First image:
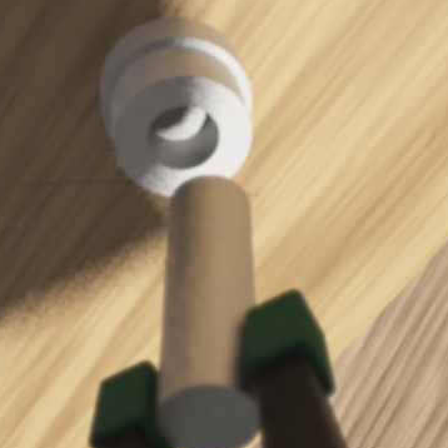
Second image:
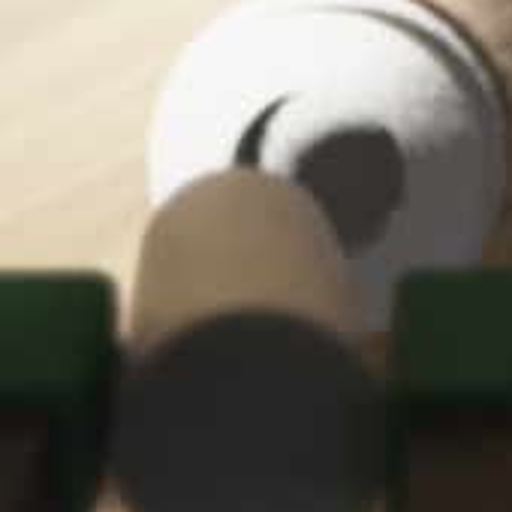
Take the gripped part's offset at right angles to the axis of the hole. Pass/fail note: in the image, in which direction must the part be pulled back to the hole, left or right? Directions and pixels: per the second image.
Right

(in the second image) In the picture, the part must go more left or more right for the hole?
More right

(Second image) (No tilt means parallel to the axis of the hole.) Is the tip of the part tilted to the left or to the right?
The tip is tilted to the left.

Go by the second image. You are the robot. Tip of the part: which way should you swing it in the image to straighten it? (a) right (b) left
a

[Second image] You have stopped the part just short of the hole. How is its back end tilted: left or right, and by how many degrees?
Right, 7°

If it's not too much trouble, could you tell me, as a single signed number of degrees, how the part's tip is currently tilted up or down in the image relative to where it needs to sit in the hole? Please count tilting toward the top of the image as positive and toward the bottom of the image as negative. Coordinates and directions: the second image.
+2°

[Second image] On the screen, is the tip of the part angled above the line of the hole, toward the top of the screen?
Yes

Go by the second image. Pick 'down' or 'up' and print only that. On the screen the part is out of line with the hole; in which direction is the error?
down

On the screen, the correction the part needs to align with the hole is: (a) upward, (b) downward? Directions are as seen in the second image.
(a) upward

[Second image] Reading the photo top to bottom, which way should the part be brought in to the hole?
Toward the top
